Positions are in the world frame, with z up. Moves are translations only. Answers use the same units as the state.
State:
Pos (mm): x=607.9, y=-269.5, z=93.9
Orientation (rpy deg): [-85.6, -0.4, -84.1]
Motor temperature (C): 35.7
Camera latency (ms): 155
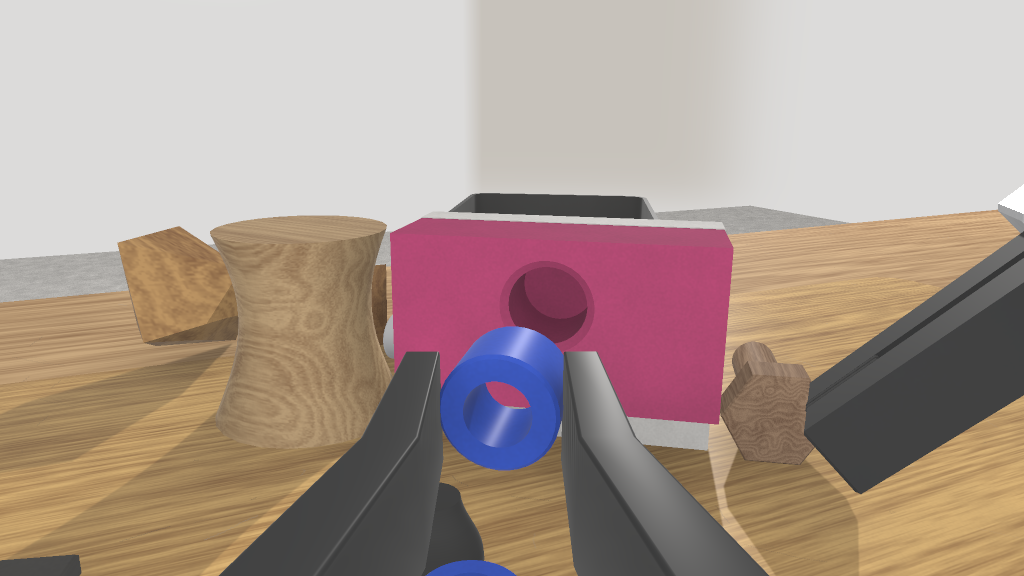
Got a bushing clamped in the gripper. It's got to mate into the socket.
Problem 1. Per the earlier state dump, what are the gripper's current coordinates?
x=607.9, y=-269.5, z=93.9
